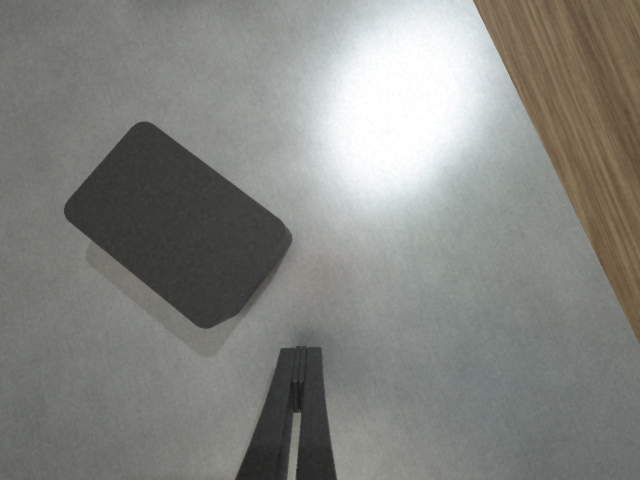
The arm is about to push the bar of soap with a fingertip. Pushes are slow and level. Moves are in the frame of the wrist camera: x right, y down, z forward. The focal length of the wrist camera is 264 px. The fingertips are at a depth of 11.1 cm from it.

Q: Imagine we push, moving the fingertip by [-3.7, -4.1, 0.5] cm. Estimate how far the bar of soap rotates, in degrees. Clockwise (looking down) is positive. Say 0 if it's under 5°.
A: 0
